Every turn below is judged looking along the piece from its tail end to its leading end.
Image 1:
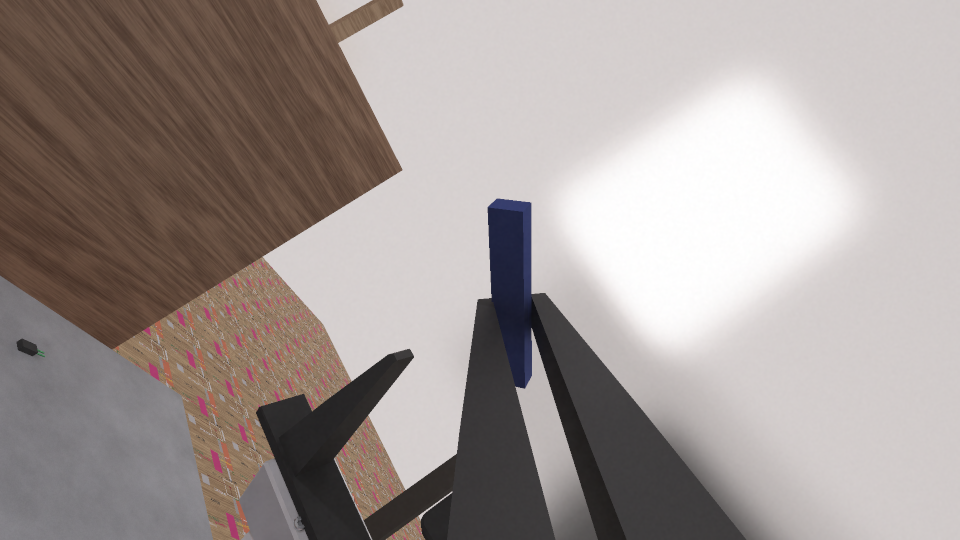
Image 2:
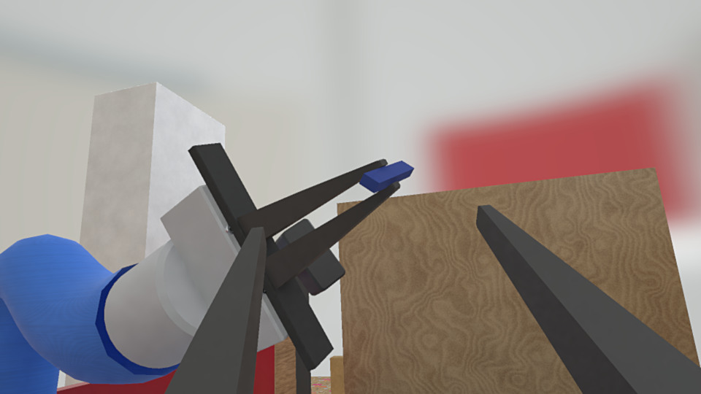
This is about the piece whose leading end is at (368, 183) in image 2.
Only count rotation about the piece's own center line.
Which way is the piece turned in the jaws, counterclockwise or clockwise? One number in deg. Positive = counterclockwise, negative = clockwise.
-30

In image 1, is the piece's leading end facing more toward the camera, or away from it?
Away
